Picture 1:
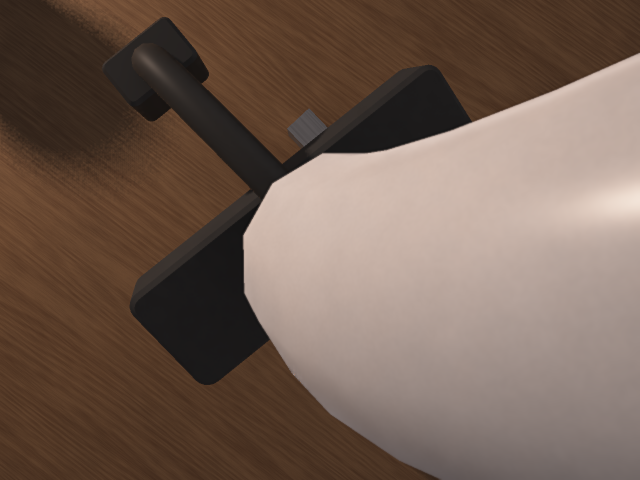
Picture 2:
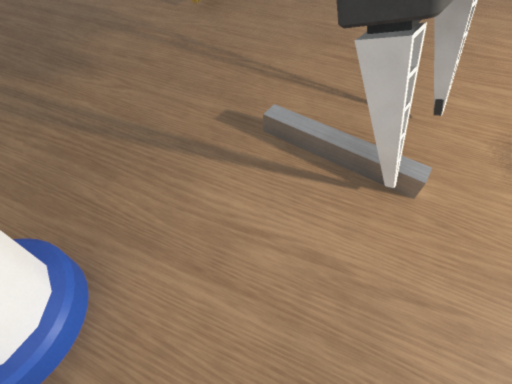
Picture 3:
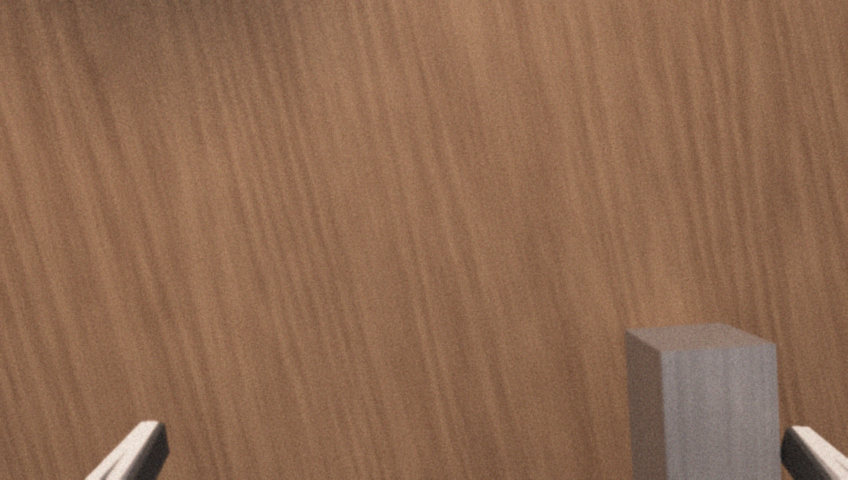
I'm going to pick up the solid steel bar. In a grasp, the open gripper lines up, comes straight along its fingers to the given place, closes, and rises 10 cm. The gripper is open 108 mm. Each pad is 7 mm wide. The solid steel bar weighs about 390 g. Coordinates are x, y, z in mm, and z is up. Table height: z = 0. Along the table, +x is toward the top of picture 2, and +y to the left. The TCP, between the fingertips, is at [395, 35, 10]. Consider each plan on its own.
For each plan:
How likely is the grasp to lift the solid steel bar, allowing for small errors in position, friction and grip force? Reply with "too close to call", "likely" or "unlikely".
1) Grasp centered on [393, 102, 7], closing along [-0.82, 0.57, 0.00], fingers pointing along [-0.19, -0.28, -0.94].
likely
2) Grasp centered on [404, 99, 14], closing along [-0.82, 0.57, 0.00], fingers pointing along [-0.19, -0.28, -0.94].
likely
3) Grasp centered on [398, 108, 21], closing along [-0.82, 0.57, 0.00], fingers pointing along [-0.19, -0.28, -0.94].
too close to call
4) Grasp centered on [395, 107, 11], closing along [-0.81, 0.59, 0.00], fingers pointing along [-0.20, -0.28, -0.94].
likely
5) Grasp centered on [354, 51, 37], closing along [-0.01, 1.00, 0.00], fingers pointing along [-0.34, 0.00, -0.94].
unlikely
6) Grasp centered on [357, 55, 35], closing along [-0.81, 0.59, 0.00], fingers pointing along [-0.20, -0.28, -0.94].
unlikely
